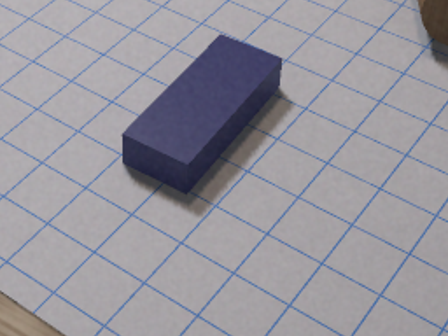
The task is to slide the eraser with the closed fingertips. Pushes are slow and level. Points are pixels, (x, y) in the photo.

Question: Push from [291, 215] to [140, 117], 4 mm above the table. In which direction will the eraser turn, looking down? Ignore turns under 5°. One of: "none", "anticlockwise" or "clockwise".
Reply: clockwise
